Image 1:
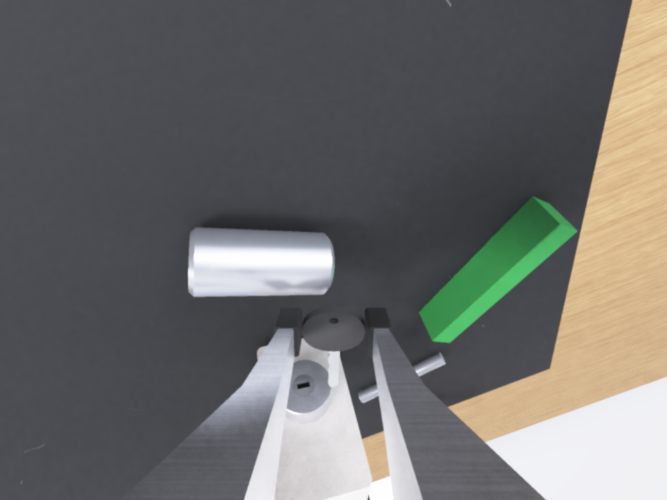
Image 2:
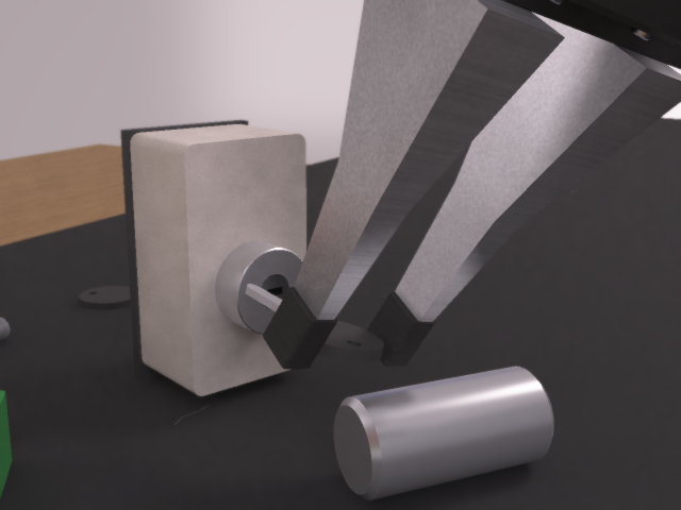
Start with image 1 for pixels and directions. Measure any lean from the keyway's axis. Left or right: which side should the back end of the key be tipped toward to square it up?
Left

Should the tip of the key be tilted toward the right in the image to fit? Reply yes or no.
yes

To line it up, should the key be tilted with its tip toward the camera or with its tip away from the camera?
Tilt it 5° with its tip away from the camera.

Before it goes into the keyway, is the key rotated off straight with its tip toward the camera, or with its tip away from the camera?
It's rotated with its tip toward the camera.

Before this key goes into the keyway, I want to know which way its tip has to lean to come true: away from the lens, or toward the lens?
Away from the lens

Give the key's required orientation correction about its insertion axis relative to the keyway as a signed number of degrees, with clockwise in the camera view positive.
-13°

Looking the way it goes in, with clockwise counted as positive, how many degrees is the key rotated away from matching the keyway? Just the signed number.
+13

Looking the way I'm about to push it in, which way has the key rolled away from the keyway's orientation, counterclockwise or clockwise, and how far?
Clockwise, 13°.

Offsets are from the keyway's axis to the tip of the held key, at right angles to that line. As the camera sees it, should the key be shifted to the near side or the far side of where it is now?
the far side

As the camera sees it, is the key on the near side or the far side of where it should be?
the near side

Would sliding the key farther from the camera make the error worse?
No

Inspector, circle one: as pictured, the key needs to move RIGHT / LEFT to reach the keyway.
Left

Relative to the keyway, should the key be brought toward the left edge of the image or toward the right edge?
It should be brought toward the left edge.
